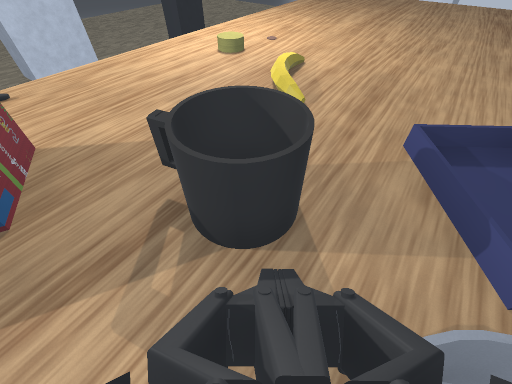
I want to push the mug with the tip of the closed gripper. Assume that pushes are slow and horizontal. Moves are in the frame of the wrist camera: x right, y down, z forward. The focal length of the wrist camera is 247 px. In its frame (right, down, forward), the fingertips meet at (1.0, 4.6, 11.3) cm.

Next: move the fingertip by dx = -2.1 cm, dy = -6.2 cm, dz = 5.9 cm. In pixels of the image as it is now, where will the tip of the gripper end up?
(240, 168)

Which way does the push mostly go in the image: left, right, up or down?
up

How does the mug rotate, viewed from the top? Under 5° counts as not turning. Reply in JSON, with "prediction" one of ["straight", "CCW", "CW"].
{"prediction": "straight"}
